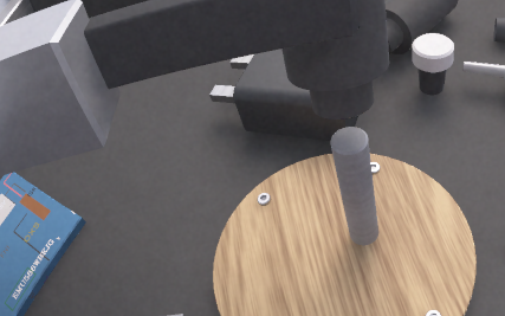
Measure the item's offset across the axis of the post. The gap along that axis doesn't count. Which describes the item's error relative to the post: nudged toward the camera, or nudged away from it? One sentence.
It's nudged away from the camera.

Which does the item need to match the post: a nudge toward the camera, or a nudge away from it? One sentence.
It needs a nudge toward the camera.

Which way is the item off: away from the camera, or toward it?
away

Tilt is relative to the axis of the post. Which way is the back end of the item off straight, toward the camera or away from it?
Away from the camera, by 14°.

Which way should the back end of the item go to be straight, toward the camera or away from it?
Toward the camera, by 14°.
